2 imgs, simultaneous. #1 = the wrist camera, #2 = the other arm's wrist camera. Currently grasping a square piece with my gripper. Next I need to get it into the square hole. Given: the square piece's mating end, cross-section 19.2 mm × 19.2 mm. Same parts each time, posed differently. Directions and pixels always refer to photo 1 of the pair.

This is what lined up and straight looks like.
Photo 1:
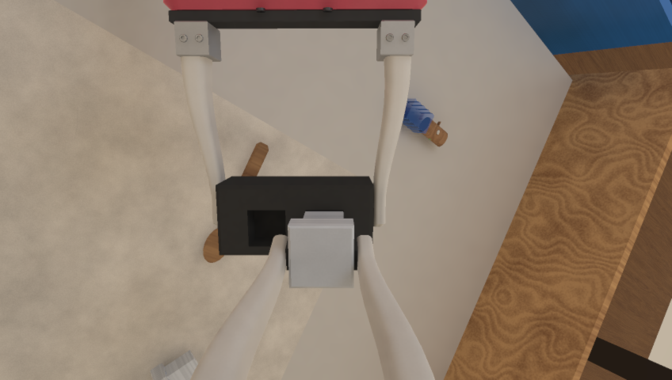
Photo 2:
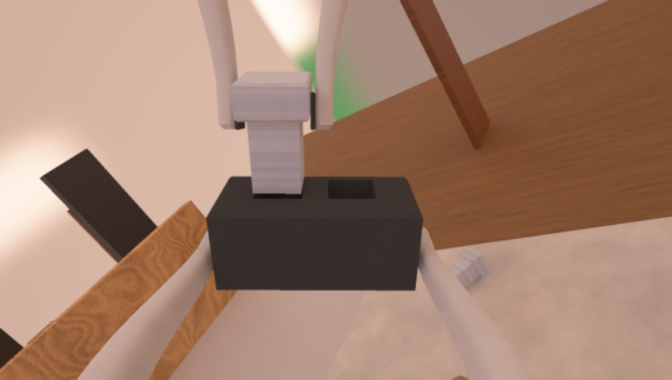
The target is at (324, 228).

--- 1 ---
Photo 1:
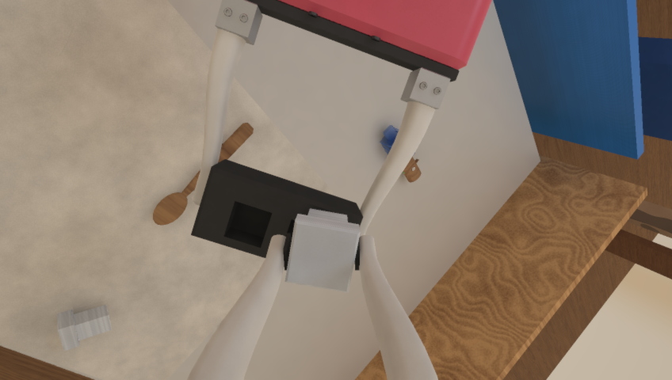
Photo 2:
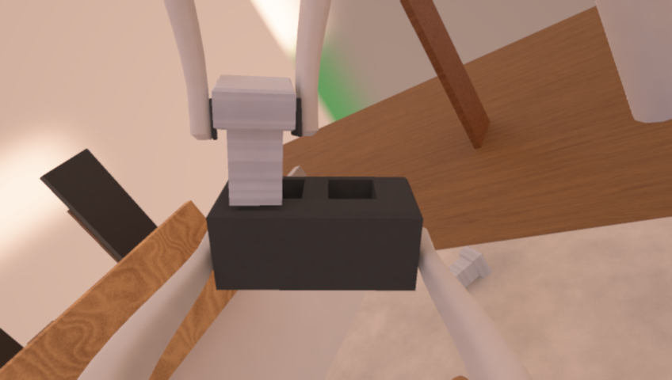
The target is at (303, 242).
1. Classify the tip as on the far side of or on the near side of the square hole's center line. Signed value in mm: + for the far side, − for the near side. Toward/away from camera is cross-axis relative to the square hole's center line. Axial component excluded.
-7

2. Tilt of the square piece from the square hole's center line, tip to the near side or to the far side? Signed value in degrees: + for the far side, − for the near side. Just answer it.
1
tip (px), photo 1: (325, 229)
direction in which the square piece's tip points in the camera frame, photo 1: [0.01, -0.18, 0.98]

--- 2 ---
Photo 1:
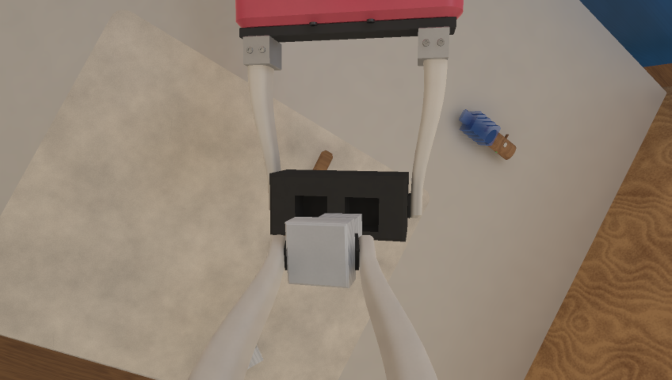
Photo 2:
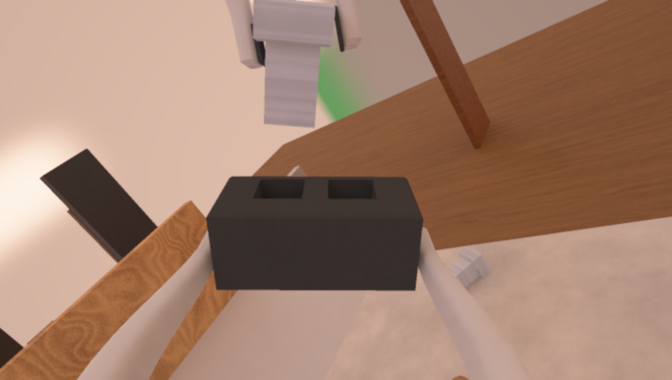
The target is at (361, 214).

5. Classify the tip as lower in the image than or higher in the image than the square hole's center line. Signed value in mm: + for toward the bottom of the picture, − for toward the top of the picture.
4

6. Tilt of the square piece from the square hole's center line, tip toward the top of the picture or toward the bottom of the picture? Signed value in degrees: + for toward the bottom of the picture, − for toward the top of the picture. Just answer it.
-1
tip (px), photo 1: (343, 232)
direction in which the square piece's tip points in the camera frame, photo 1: [0.29, -0.13, 0.95]
